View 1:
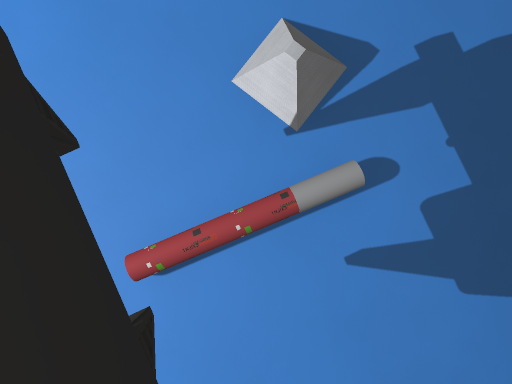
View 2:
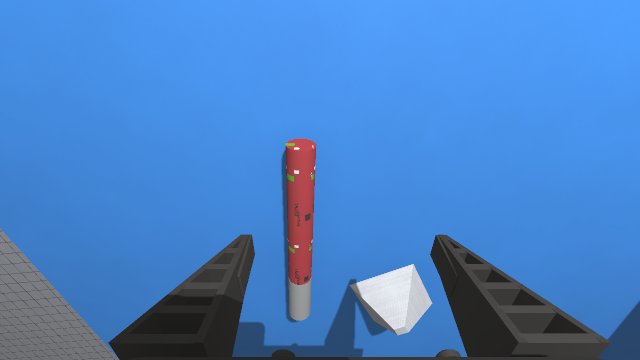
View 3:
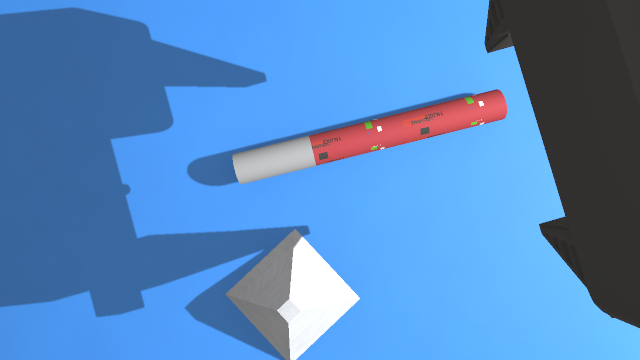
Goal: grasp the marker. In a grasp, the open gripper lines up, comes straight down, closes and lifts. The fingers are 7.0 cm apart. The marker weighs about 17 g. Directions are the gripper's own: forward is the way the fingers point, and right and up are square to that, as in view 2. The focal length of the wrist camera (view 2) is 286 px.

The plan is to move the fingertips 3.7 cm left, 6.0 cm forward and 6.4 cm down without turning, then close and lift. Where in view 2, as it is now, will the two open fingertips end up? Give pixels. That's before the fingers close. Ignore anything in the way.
(226, 251) and (328, 251)

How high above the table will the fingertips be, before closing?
0.3 cm

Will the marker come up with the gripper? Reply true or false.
true
